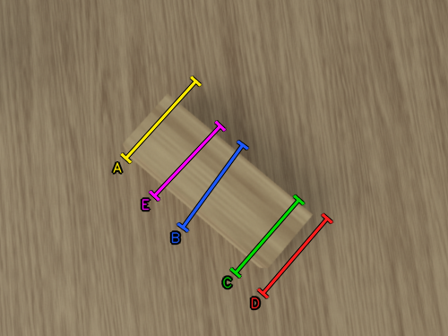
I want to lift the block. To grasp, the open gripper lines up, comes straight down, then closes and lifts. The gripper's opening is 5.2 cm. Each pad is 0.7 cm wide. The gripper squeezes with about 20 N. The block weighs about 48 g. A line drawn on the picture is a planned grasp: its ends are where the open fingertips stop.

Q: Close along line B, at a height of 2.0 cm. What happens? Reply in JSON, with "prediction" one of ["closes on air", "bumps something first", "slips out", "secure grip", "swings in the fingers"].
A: {"prediction": "secure grip"}
